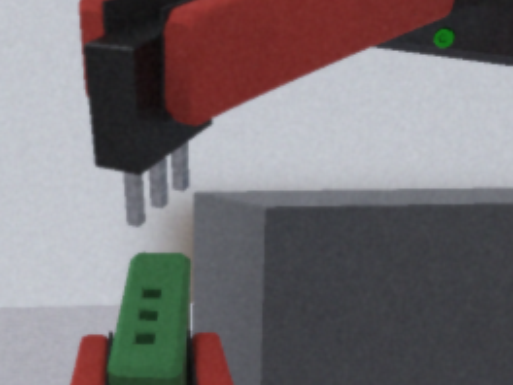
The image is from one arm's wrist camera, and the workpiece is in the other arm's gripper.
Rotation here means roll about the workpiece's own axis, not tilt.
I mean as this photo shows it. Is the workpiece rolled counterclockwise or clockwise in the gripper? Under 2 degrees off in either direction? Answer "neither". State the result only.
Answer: Counterclockwise
